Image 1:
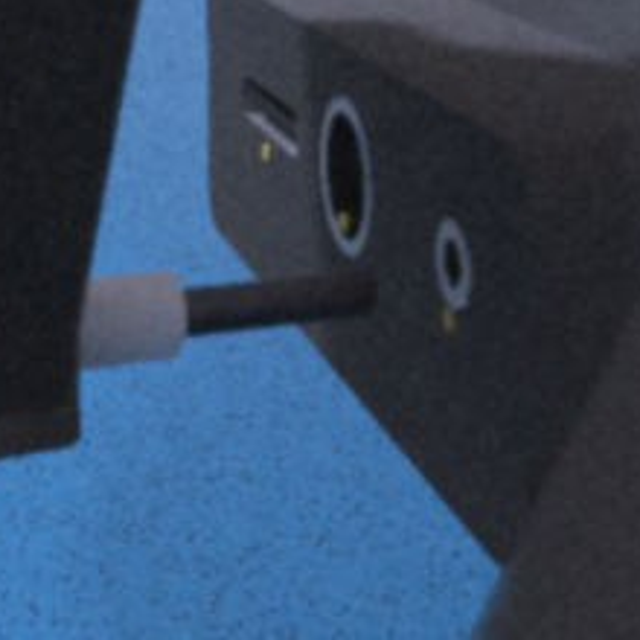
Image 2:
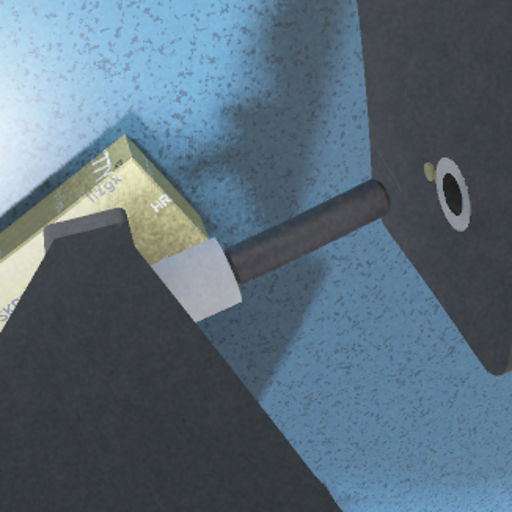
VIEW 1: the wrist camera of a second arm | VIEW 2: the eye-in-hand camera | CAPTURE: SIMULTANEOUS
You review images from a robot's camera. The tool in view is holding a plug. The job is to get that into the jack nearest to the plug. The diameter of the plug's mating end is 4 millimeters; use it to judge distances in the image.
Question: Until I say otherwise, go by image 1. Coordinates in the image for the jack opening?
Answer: (452, 264)
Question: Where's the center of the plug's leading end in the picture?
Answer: (370, 292)
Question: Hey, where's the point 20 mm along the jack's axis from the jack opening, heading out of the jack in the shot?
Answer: (226, 295)
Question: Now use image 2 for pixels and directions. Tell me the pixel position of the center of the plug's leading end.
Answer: (383, 194)
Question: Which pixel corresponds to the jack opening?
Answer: (452, 194)
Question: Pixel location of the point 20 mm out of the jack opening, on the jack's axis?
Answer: (274, 246)
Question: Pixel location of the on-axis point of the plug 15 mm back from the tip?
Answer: (254, 256)
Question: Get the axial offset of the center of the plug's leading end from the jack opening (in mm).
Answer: 7
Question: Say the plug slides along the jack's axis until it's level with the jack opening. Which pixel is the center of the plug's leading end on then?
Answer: (444, 176)
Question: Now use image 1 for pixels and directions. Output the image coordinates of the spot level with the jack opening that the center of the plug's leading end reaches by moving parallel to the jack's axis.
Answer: (448, 281)
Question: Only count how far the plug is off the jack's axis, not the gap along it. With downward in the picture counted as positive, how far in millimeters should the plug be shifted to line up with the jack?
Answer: -1 mm
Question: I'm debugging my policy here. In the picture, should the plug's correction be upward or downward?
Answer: Upward
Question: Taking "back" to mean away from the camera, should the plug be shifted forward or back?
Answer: forward
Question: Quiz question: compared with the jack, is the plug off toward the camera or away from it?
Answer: Away from it
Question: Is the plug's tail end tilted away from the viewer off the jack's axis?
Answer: no
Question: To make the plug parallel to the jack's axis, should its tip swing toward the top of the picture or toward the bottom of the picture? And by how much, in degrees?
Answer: 2 degrees up
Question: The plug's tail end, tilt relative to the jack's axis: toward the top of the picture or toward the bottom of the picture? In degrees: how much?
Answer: 2 degrees up
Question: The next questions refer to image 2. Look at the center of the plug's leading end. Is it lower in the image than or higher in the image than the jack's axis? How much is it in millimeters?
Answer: 2 mm higher
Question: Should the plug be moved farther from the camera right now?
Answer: No
